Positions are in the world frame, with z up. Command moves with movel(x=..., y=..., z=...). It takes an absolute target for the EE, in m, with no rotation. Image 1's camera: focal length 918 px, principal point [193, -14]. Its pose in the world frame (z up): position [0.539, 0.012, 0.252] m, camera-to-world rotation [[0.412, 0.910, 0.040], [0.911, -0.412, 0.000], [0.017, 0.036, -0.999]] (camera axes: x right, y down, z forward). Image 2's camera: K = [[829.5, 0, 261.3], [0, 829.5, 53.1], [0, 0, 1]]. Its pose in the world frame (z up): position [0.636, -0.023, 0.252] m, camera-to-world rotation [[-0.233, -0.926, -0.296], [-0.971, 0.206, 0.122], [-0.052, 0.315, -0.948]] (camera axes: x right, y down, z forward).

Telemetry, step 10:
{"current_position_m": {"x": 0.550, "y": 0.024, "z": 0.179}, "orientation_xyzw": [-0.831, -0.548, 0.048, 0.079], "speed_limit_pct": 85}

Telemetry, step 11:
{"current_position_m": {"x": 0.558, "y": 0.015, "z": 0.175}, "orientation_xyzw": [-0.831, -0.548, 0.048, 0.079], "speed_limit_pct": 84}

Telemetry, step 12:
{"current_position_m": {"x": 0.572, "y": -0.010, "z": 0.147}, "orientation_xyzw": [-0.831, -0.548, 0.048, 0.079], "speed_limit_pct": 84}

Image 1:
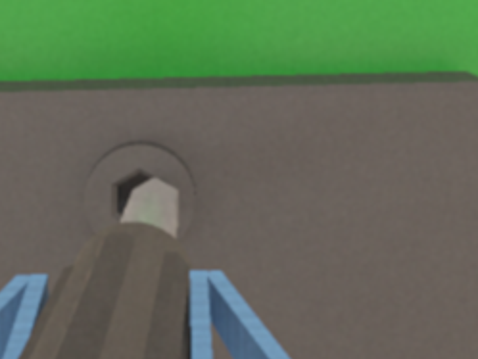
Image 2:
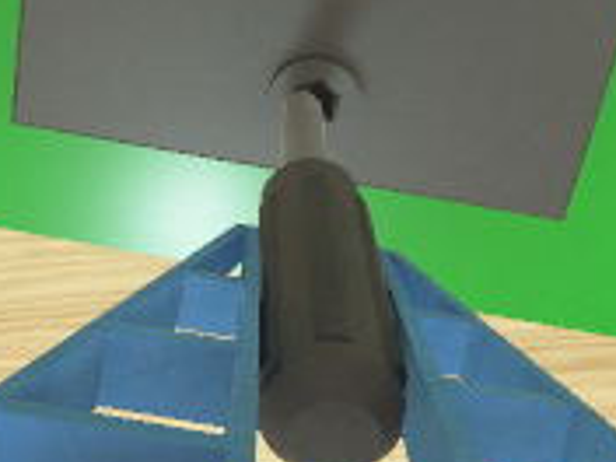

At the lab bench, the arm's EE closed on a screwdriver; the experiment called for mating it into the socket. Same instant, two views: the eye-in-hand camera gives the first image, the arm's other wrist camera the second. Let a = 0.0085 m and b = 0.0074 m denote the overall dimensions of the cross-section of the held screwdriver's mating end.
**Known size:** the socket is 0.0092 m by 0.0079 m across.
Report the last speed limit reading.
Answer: 84%
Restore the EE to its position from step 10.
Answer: movel(x=0.550, y=0.024, z=0.179)
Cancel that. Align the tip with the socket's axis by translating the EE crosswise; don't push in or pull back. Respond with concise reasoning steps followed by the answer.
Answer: Now at {"x": 0.572, "y": -0.010, "z": 0.147}
Move by {"x": -0.001, "y": -0.003, "z": 0.000}
x: 0.572 - 0.001 = 0.571
y: -0.010 - 0.003 = -0.013
z: 0.147 + 0.000 = 0.147
Answer: movel(x=0.571, y=-0.013, z=0.147)
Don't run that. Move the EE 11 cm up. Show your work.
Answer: Now at {"x": 0.572, "y": -0.010, "z": 0.147}
Move by {"x": 0.000, "y": 0.000, "z": 0.110}
x: 0.572 + 0.000 = 0.572
y: -0.010 + 0.000 = -0.010
z: 0.147 + 0.110 = 0.257
Answer: movel(x=0.572, y=-0.010, z=0.257)
